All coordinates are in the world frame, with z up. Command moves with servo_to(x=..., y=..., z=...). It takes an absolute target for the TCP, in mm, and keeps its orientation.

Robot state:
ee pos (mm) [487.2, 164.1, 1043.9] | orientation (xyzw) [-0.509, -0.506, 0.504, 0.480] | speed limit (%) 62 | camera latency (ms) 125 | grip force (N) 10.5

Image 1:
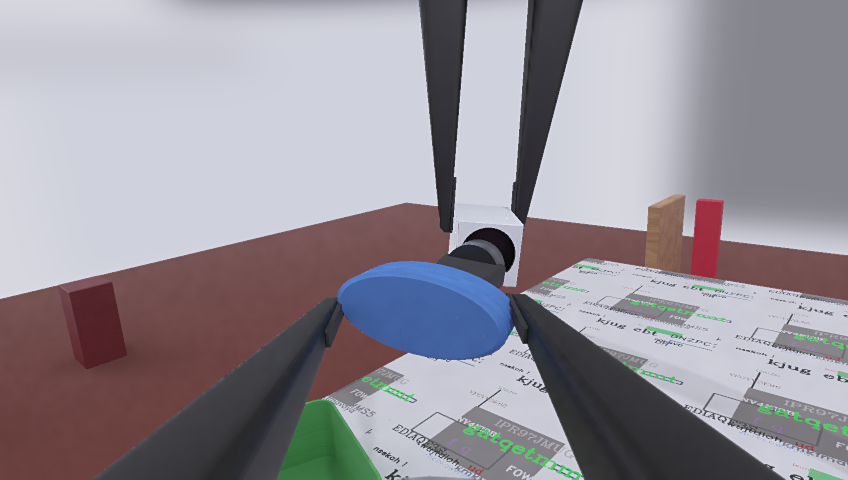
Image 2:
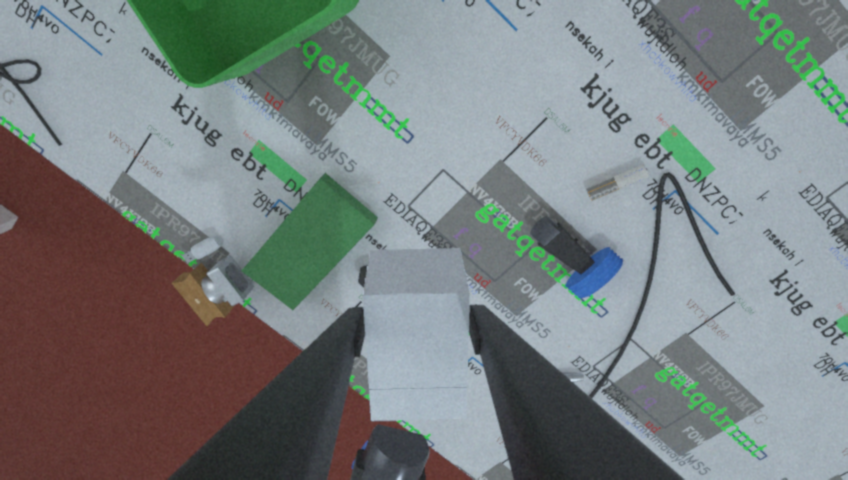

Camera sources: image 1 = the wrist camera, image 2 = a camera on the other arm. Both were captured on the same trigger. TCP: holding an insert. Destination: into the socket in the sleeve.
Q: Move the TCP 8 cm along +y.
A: servo_to(x=487.2, y=244.1, z=1043.9)
